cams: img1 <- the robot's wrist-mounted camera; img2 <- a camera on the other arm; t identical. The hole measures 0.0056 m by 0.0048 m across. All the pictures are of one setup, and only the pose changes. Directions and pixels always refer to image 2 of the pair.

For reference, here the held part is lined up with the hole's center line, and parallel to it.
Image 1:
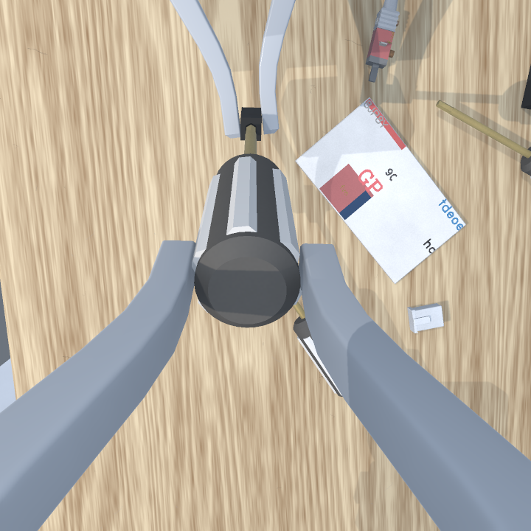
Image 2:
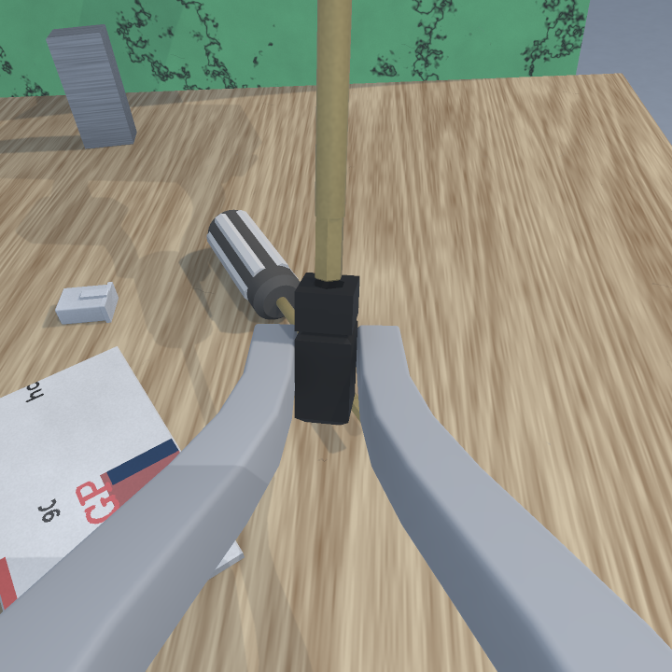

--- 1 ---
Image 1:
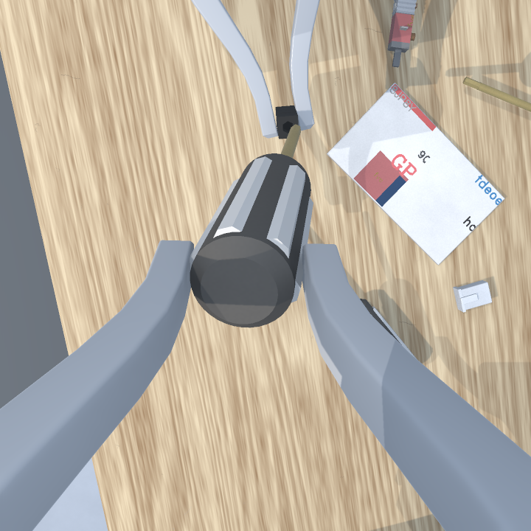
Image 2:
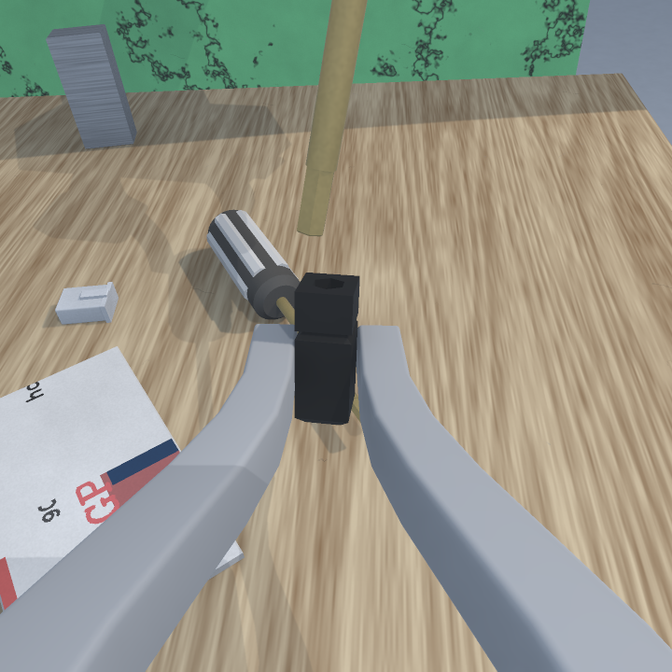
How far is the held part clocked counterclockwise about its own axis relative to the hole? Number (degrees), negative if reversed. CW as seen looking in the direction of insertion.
5
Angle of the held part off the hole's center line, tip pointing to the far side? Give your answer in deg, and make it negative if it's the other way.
2
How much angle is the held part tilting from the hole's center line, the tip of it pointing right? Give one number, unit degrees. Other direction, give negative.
-9
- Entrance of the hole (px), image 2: (328, 283)

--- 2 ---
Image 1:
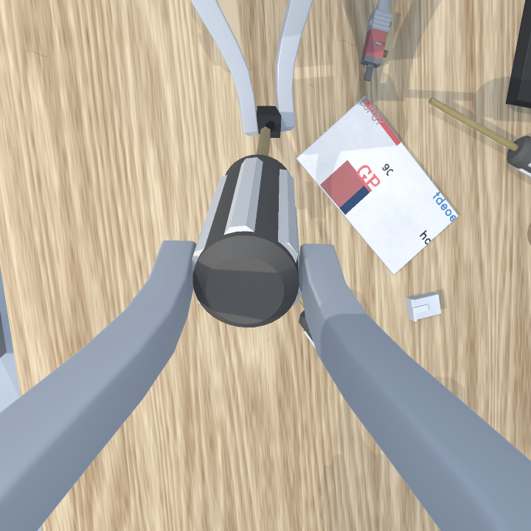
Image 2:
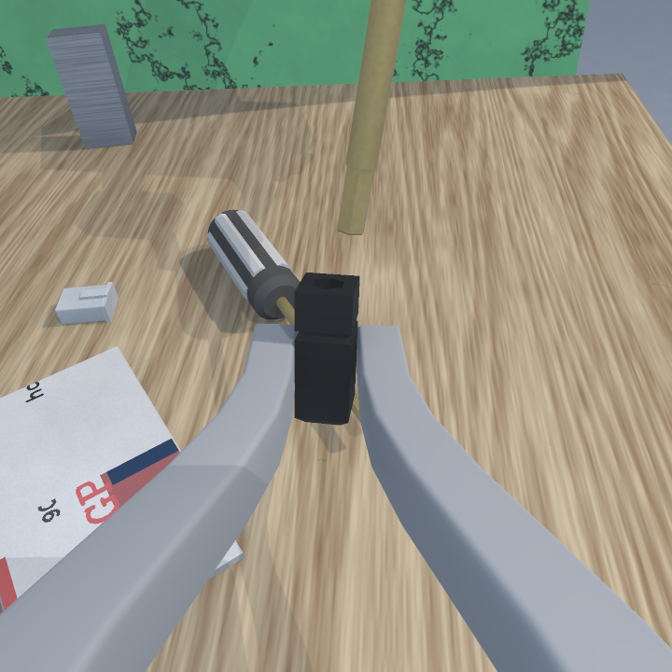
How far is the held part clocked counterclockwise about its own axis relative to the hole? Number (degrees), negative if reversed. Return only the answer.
1
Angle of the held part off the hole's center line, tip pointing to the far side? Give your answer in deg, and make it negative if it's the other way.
1
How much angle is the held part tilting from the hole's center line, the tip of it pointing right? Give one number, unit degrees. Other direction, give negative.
-7
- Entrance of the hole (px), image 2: (328, 283)

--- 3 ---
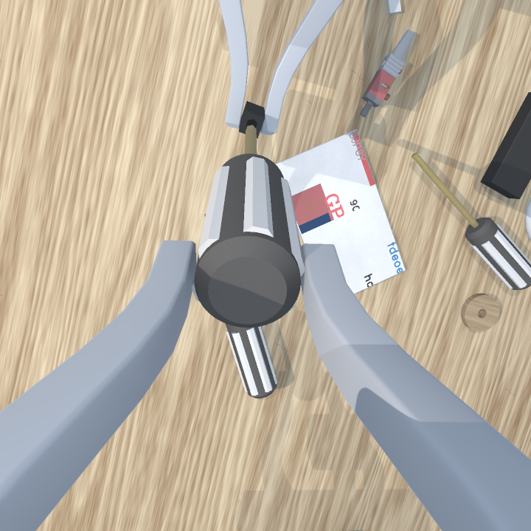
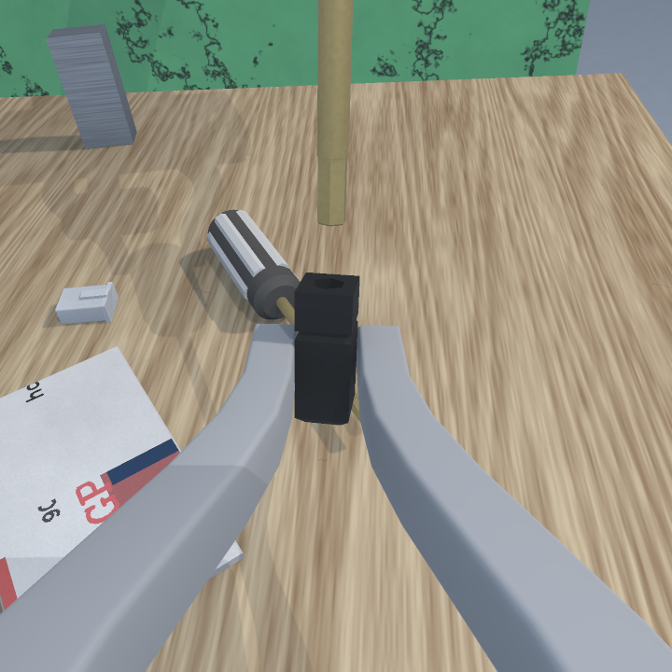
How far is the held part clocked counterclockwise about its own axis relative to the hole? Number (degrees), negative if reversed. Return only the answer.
0
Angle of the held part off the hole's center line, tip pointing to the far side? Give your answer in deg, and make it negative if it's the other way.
1
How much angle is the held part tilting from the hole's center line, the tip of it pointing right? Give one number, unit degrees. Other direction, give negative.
0
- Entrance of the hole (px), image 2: (328, 283)

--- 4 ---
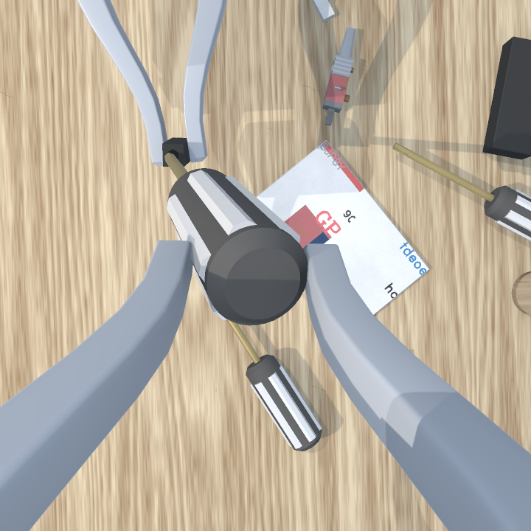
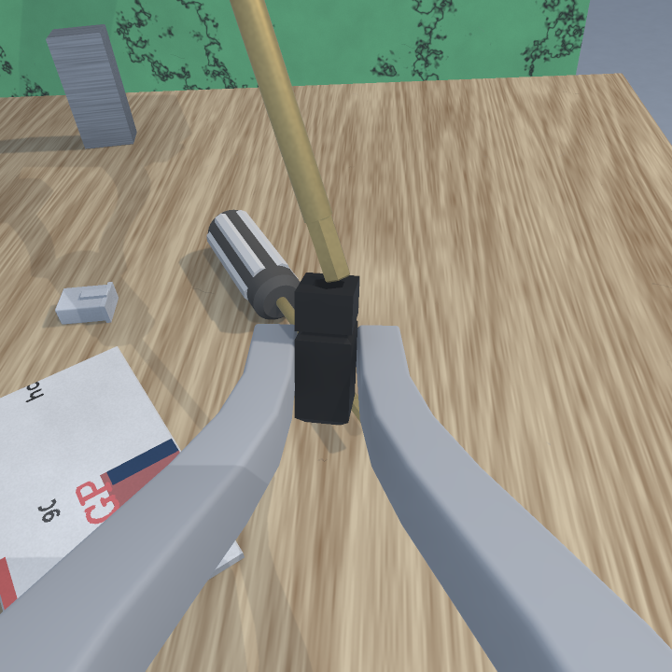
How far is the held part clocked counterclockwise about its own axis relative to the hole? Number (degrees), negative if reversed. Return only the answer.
10
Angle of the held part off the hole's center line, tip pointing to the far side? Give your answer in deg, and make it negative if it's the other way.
-4
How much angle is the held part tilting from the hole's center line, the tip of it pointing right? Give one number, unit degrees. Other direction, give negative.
19
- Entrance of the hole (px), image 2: (328, 283)
